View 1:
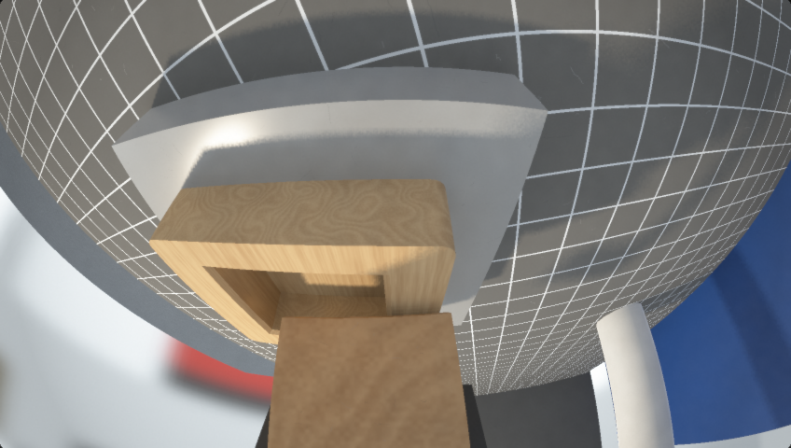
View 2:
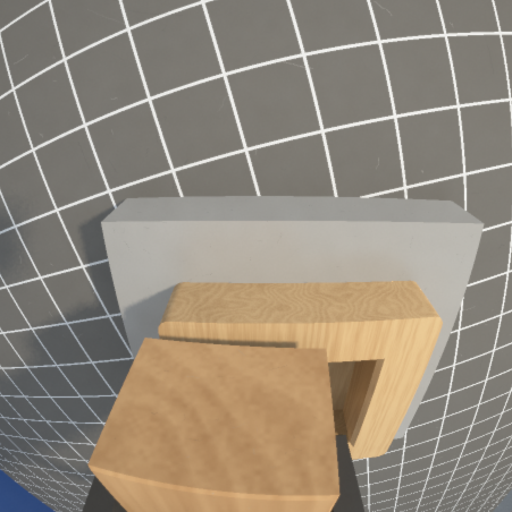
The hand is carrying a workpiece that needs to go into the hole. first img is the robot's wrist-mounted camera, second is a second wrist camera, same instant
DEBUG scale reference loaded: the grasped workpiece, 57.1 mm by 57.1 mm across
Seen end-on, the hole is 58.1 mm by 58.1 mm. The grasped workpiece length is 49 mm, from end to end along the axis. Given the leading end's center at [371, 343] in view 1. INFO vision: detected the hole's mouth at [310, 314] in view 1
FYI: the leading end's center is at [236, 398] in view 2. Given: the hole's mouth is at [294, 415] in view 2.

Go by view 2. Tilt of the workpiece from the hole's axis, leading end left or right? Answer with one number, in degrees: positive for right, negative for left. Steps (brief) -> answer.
Leading end at [236, 398]
30 mm back along its center line: [225, 471]
If it were straight, that would be at [231, 470]
The difference has a component of 6.2 px left
At about 3.27 px/mm, that's 6.2 / 3.27 = 1.9 mm
Its rear end leans asin(1.9 / 30) = 4° that way, so its leading end points right
Answer: 4
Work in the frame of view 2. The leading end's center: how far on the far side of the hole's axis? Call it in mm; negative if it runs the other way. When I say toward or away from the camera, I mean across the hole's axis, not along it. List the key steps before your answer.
View 2: leading end at [236, 398], hole at [294, 415]
View 1: leading end at [371, 343], hole at [310, 314]
Let g be the gap along the axis, d the offset away from view 2's camera, and s the offset to the right in view 2
s ≈ -21.8 mm
In view 2 it looks -7.7 mm out along the axis: 0.81 g + 0.58 d + 0.05 s = -7.7
In view 1 it looks 7.7 mm out along the axis: 0.93 g - 0.33 d + 0.13 s = 7.7
Solving: g = 4.9 mm, d = -18.2 mm
Answer: -18.2
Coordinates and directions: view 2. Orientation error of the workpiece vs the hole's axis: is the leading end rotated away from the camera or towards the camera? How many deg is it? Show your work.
If it were straight, the workpiece would be seen about 51° from end-on
It's seen about 54° from end-on
Its rear end leans 54 - 51 = 3° away from the camera, so its leading end points towards the camera
Answer: towards, 3°
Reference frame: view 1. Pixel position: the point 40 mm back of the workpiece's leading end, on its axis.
[373, 439]
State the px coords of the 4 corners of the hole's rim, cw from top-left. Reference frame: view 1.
[209, 269], [382, 278], [389, 341], [271, 333]
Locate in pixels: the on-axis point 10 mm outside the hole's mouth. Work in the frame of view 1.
[306, 339]
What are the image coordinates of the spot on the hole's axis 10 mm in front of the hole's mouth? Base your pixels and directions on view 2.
[295, 434]
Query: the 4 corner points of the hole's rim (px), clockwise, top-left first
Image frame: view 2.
[217, 366], [378, 363], [350, 445], [226, 449]
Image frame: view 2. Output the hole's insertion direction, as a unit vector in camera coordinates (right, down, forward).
[0.02, -0.42, 0.91]
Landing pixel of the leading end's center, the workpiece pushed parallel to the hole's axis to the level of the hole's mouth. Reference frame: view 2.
[237, 388]
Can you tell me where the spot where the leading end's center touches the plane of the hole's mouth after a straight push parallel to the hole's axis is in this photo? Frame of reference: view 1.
[372, 333]
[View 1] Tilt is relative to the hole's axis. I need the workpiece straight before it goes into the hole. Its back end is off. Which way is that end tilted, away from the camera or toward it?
Toward the camera.
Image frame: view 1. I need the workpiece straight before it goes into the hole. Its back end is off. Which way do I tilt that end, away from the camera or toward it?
Away from the camera.
